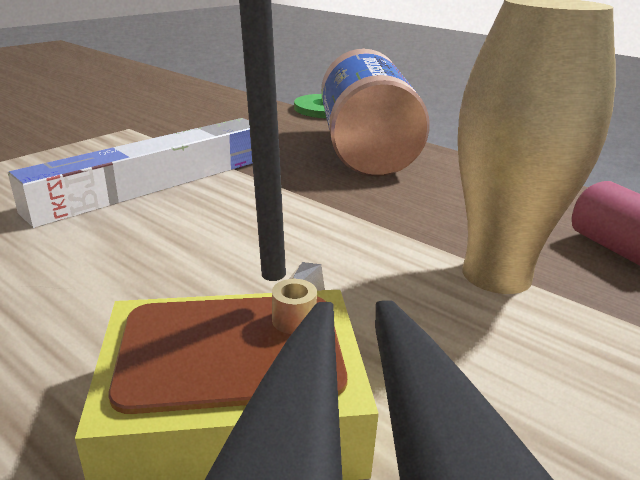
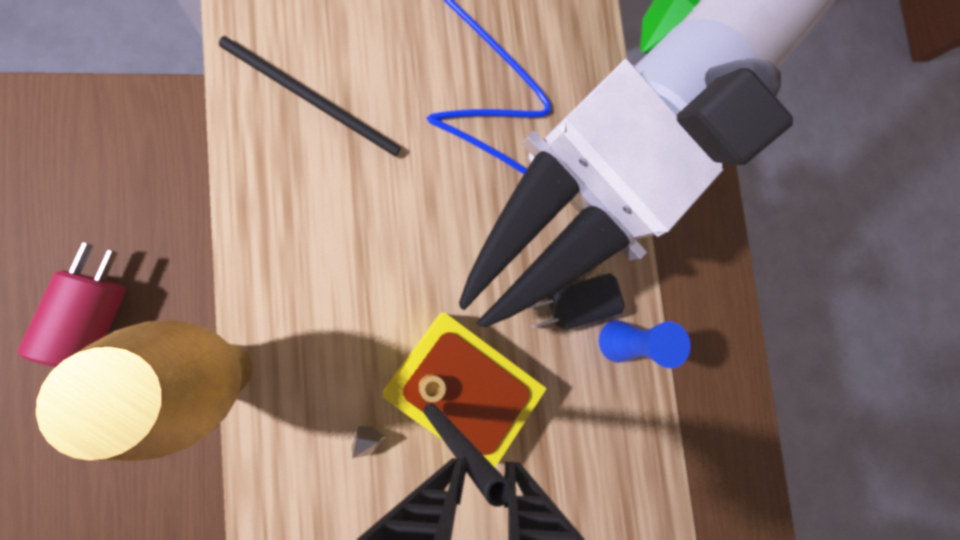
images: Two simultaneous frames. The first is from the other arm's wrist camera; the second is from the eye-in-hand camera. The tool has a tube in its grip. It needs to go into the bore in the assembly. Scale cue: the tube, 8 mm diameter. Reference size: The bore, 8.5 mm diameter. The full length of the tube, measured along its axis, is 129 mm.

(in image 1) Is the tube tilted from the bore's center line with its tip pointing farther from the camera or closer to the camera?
Farther
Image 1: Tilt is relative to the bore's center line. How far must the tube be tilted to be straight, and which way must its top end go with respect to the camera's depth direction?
2 degrees, top end away from the camera
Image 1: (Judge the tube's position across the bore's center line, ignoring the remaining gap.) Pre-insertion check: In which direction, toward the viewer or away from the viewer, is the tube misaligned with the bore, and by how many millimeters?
Away from the viewer, 9.2 mm
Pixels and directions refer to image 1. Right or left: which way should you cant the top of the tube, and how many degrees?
Right, 3 degrees
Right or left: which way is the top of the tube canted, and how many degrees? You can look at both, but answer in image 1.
Left, 3 degrees
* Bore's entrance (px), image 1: [294, 291]
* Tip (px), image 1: [273, 273]
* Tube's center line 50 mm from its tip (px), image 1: [263, 126]
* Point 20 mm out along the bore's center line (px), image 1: [295, 234]
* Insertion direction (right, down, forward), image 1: [-0.03, 0.87, 0.49]
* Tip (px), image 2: [430, 410]
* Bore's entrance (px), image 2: [432, 389]
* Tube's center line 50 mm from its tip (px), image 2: [447, 430]
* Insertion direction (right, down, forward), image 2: [-0.19, 0.12, 0.97]
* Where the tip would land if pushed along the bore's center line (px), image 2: [430, 410]
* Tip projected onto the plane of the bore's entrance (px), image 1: [273, 275]
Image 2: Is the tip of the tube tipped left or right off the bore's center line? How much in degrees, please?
Left, 4°
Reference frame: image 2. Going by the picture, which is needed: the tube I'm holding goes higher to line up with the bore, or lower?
higher
